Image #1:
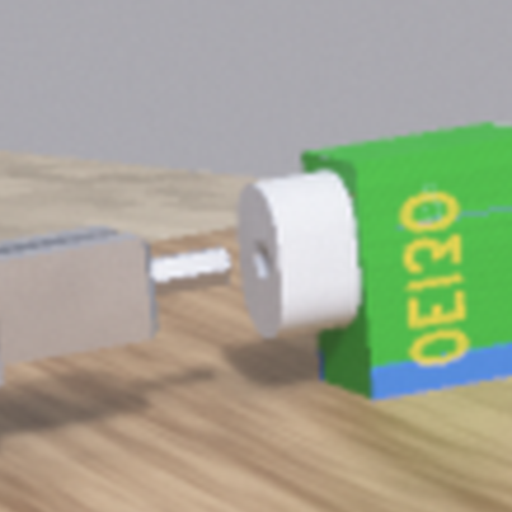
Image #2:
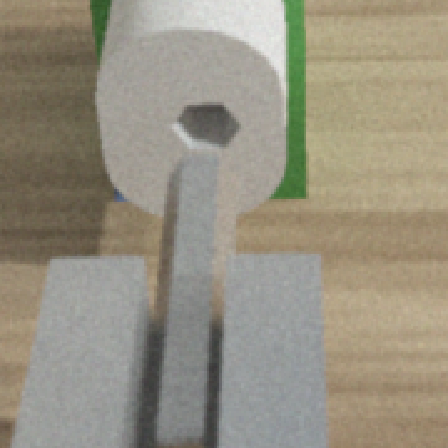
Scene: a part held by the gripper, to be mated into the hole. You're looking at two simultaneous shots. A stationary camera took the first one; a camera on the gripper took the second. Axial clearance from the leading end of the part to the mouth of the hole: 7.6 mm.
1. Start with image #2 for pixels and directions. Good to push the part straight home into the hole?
Yes. It's lined up and straight, so slide it straight in.
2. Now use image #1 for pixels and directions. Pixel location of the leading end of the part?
(225, 265)
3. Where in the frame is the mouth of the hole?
(262, 259)
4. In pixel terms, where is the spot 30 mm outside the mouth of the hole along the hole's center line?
(115, 284)
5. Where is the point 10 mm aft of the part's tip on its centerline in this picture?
(176, 273)
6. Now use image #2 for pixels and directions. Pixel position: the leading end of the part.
(203, 174)
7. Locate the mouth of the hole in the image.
(206, 126)
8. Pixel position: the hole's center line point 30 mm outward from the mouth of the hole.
(191, 348)
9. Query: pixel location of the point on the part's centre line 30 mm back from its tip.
(185, 421)
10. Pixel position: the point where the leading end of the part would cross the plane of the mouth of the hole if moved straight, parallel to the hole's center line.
(206, 126)
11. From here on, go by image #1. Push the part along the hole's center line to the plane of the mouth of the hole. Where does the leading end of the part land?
(262, 259)
